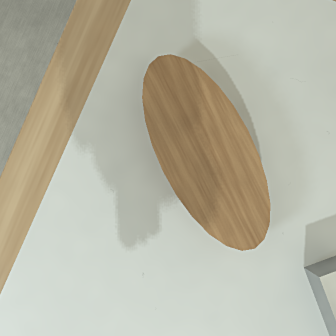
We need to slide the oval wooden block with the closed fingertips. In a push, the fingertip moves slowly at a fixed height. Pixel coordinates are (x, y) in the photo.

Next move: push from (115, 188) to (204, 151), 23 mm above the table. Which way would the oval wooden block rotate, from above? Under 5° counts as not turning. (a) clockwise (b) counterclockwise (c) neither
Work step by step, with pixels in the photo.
In the photo, it goes mostly right.
The center of mass is at (204, 152).
The push's line passes through the center of mass.
Pushing right, through the center of mass, slides it with almost no turn.
Answer: c
